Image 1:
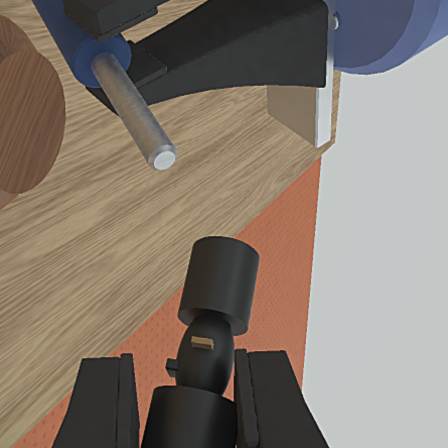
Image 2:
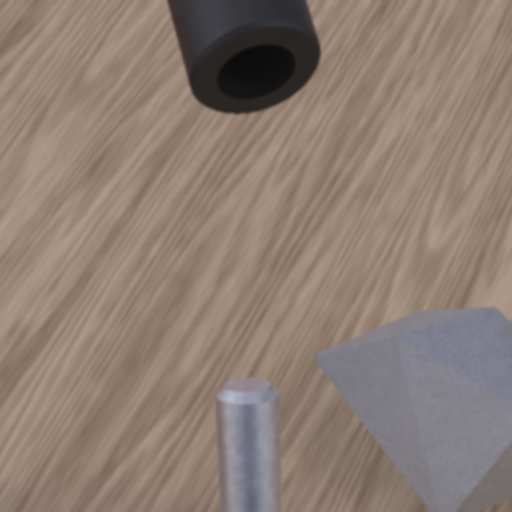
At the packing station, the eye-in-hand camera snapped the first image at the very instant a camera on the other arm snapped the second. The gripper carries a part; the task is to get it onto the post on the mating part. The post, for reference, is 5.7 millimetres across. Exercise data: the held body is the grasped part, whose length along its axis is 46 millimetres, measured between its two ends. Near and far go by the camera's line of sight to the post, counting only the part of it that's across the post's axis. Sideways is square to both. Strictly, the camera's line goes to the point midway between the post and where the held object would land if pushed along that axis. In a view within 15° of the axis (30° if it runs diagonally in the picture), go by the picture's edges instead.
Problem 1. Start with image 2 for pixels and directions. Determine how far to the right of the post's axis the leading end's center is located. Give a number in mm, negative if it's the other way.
1.5
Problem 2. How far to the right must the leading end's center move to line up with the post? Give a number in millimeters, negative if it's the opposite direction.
-1.5
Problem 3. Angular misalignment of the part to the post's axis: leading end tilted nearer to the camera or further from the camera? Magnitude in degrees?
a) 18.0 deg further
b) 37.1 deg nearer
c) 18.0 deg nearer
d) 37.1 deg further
b
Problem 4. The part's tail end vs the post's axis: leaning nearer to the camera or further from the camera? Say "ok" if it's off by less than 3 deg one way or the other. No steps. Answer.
further
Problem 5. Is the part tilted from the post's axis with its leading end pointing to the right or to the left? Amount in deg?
12.4 deg right
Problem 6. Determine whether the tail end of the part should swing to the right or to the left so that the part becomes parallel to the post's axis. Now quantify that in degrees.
12.4 deg right
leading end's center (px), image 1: (226, 251)
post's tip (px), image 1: (164, 160)
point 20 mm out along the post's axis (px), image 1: (212, 236)
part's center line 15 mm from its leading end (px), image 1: (207, 345)
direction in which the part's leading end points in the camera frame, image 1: [0.22, -0.84, 0.49]
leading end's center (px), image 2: (256, 72)
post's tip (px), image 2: (247, 384)
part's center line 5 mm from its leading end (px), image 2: (240, 18)
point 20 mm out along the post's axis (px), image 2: (239, 139)
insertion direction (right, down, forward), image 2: [0.03, 0.92, 0.40]
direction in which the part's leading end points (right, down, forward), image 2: [0.24, 0.94, -0.23]
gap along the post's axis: 24.7 mm
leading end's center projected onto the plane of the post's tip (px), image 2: (264, 384)
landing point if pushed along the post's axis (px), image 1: (164, 154)
